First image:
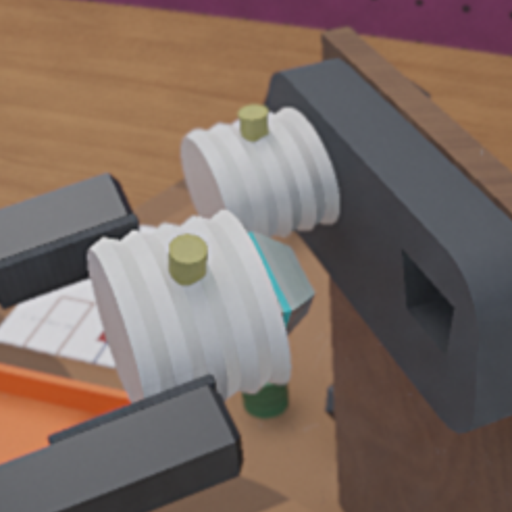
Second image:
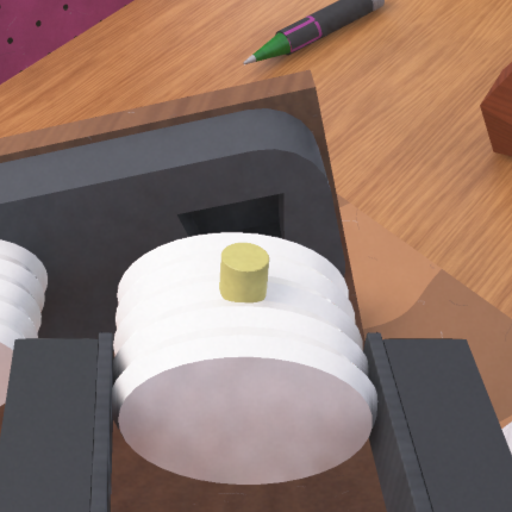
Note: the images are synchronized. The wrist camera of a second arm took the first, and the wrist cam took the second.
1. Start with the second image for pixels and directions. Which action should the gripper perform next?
Tilt the held object's tail end 2 degrees farther from the camera, pivoting on its tip. Roll it 15 degrees counterclockwise, as seen from its tail end. Move the held object 1.8 mm right and 11.9 mm farther from the camera. Then push it straight in.
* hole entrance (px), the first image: (426, 305)
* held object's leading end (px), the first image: (300, 282)
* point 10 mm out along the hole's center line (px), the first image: (372, 322)
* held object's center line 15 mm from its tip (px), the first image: (208, 306)
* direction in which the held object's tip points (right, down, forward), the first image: [0.87, -0.22, 0.43]
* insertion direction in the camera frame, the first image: [0.88, -0.26, 0.41]
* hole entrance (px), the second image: (237, 231)
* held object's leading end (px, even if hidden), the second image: (228, 260)
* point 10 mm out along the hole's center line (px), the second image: (241, 270)
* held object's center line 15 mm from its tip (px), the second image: (236, 333)
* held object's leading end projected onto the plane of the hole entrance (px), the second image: (219, 173)
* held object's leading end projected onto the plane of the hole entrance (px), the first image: (427, 244)
